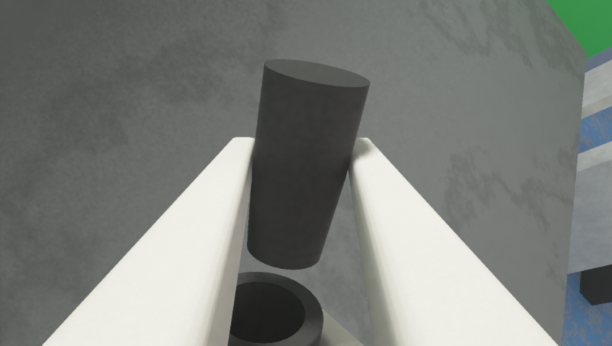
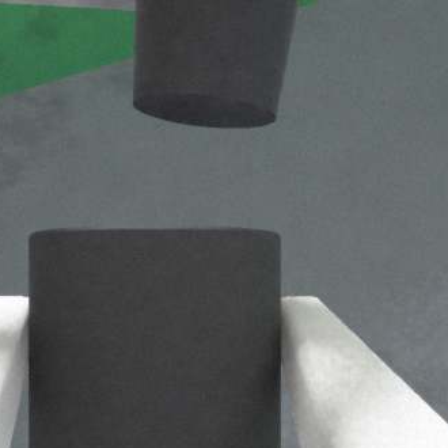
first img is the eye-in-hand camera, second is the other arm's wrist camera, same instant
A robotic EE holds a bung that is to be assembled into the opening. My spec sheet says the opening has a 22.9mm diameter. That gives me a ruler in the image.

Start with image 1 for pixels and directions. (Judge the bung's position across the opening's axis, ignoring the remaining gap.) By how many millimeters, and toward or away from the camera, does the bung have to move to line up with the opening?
5.2 mm toward the camera.
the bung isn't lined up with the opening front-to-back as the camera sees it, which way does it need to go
forward, toward the camera
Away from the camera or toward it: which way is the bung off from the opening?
away
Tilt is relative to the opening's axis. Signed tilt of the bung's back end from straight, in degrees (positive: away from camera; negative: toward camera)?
+6°
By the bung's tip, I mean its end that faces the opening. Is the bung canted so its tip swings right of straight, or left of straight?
Left
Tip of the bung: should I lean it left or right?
Right.
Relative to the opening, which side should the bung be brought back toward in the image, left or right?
Left
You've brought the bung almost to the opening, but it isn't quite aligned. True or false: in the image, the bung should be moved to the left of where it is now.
True
